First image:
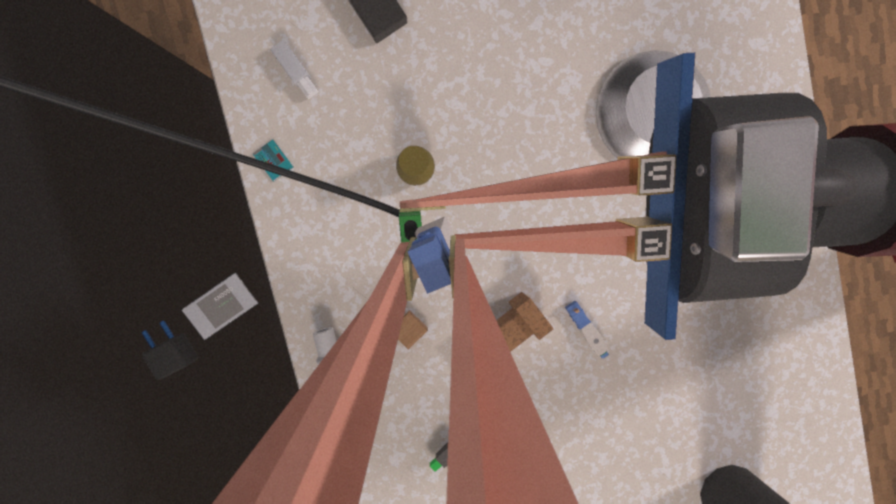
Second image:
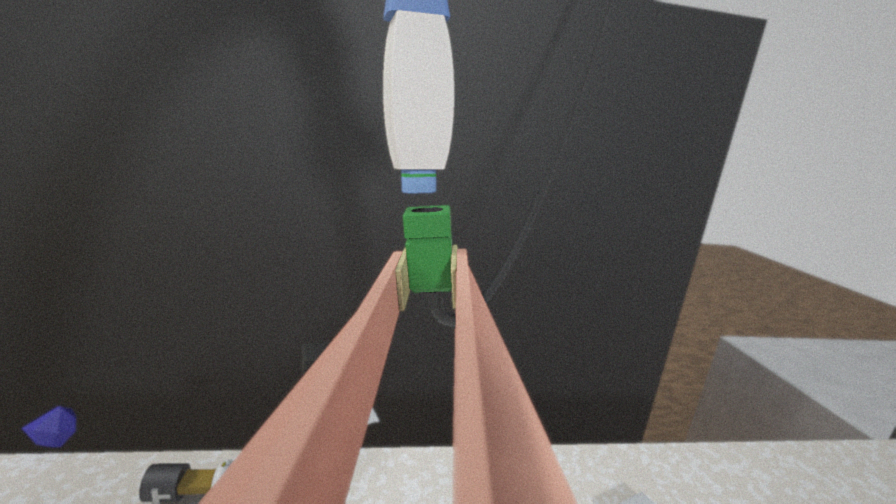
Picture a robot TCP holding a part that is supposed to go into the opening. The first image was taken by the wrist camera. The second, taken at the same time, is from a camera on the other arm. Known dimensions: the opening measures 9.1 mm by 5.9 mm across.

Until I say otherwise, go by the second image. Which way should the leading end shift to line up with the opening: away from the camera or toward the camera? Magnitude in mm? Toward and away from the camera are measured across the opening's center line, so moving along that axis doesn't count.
away, 12.5 mm
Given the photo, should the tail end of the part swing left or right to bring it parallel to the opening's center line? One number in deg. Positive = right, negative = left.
-3
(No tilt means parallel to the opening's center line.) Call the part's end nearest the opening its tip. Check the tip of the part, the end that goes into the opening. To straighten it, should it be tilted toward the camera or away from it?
Away from it
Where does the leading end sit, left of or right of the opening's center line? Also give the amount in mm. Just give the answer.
left, 1.8 mm
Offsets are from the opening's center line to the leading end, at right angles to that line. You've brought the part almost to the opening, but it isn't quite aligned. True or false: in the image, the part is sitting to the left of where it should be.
True
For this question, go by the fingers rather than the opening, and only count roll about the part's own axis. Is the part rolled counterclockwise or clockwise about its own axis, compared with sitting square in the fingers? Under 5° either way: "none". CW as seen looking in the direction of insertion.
counterclockwise
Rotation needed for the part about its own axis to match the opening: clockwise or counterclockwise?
clockwise
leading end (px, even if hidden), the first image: (441,232)
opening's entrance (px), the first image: (411,230)
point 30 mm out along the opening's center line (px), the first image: (410,245)
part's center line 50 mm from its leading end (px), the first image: (433,256)
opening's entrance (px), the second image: (427,209)
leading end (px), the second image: (419,191)
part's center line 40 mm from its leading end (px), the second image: (416,14)
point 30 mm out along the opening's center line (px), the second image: (419,96)
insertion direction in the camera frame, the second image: [0.05, 0.94, 0.33]
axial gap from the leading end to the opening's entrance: 7.6 mm
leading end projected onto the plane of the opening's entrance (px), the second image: (421,221)
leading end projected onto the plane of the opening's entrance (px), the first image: (440,229)
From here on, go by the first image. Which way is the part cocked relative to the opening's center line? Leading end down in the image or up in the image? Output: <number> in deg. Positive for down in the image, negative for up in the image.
2
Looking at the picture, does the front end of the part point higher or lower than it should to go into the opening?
lower
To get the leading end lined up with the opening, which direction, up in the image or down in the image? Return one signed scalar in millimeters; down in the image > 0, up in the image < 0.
0.2
